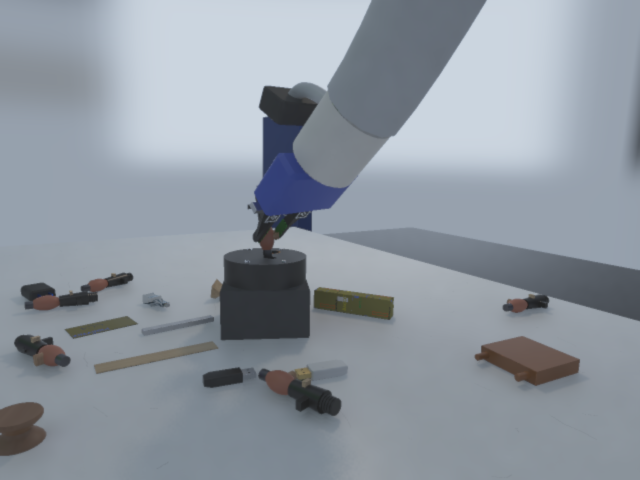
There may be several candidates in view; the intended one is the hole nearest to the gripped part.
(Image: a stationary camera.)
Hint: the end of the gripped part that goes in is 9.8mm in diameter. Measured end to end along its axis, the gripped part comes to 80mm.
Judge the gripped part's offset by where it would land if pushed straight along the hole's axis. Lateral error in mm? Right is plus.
-4.6 mm
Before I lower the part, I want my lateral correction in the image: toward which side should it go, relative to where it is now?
The right.
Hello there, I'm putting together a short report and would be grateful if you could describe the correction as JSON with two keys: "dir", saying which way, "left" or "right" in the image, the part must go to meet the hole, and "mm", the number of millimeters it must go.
{"dir": "right", "mm": 4.6}
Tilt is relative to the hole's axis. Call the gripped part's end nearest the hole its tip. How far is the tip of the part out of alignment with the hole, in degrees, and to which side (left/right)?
4 degrees, right
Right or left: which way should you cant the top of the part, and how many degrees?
Right, 4 degrees
